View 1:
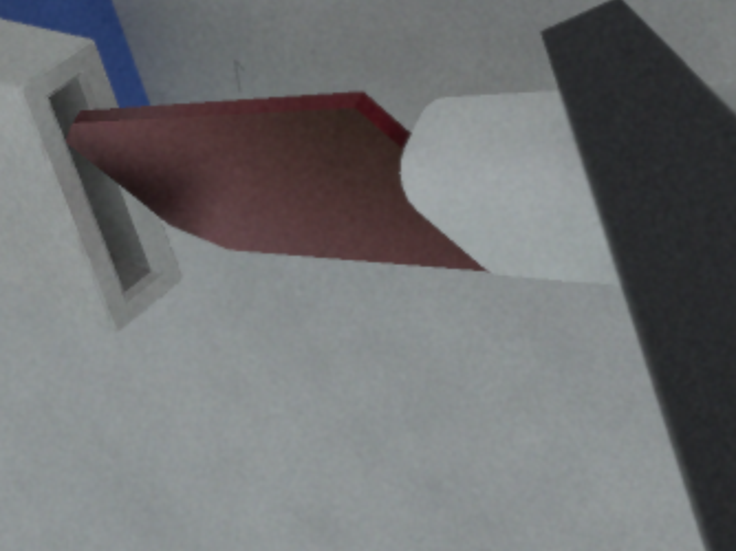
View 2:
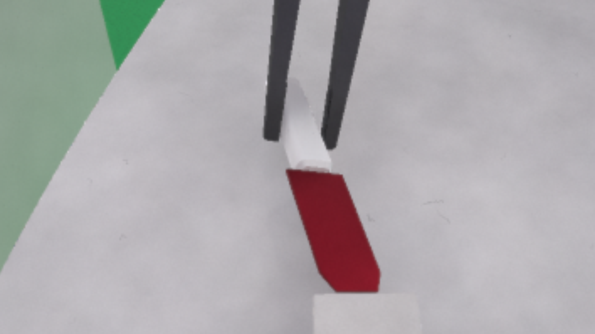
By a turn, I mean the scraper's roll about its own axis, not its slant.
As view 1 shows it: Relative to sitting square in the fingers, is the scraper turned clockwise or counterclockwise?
counterclockwise

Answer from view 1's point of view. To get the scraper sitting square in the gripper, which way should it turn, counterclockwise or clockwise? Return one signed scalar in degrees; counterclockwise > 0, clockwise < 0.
-10

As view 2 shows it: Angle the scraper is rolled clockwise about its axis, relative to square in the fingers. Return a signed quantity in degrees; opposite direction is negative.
10
